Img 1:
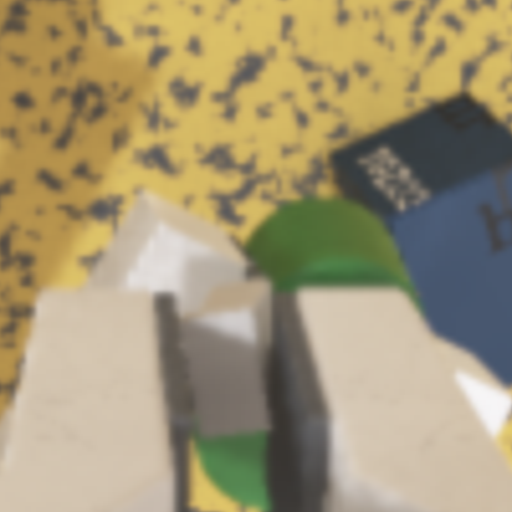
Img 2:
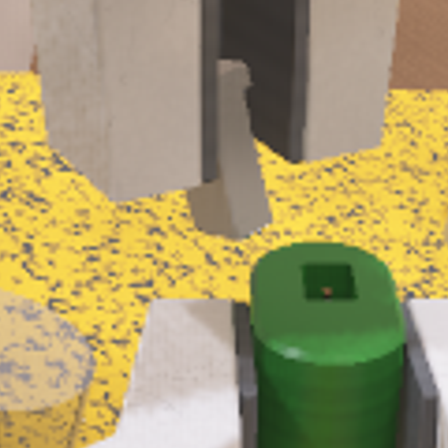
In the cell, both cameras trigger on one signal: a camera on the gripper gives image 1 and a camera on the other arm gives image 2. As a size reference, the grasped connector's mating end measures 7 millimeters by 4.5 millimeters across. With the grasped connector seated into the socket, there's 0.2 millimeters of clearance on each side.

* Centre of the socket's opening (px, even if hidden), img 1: (330, 369)
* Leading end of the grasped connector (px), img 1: (247, 326)
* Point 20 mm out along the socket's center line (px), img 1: (363, 479)
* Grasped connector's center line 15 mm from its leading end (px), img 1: (225, 373)
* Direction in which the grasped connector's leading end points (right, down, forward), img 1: [0.18, -0.26, 0.95]
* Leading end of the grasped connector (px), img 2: (234, 227)
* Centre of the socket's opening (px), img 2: (328, 281)
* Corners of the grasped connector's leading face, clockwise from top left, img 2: (192, 230), (228, 211), (276, 223), (239, 244)
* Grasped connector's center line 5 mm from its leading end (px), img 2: (221, 178)
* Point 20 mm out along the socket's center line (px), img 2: (339, 77)
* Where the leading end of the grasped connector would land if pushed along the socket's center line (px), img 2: (233, 273)
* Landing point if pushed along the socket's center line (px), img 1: (242, 303)
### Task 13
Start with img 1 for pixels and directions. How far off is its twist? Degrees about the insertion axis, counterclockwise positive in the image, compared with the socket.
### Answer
+39.1
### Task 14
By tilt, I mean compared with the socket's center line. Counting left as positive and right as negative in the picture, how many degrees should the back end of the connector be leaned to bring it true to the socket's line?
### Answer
-7.8°
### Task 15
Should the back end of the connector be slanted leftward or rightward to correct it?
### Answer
It should be slanted rightward.
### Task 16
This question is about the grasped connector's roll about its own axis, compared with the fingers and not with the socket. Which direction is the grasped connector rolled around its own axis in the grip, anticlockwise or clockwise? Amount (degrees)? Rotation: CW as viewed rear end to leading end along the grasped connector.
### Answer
Anticlockwise, 11.1 degrees
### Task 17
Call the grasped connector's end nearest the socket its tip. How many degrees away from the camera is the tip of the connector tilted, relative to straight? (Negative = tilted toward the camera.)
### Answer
11.5°
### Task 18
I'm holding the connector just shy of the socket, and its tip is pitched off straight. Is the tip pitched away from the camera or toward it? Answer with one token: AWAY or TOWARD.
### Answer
AWAY
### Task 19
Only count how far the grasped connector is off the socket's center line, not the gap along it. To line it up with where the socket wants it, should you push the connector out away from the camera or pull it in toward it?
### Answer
Push out
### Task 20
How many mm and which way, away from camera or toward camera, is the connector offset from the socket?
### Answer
7.3 mm toward the camera.
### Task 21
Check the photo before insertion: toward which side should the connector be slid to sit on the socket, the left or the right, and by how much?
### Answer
The right, 5.3 mm
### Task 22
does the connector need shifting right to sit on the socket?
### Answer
yes
